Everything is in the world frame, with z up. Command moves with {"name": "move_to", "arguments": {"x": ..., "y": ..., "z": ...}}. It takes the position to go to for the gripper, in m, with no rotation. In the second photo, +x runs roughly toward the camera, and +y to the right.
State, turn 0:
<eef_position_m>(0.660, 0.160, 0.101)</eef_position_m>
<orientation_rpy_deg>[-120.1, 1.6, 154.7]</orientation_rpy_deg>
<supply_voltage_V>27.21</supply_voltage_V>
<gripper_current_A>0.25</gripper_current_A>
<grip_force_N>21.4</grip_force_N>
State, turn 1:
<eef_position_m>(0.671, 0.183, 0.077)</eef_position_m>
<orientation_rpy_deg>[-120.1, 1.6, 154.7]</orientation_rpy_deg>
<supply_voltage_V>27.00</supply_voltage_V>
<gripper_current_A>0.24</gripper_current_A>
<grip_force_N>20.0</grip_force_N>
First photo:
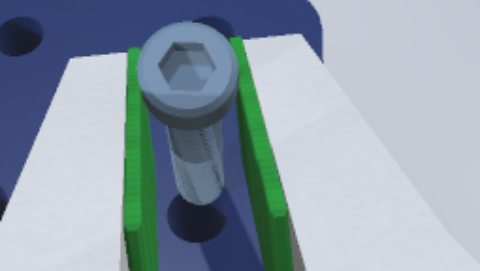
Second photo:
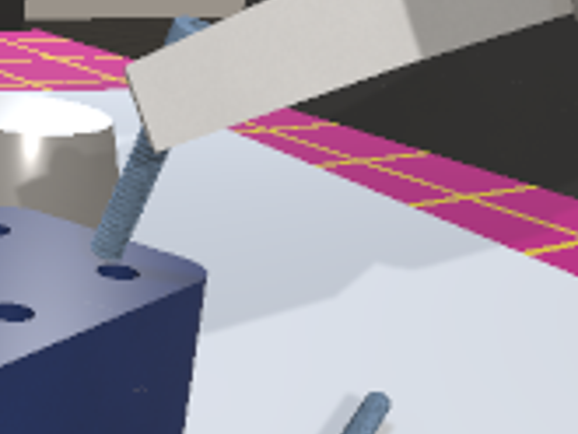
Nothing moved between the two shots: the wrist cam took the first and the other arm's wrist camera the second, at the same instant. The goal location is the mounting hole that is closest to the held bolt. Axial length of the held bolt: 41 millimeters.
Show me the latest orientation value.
[-120.1, 1.6, 154.7]
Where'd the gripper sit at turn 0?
(0.660, 0.160, 0.101)
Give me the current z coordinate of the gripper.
0.077 m
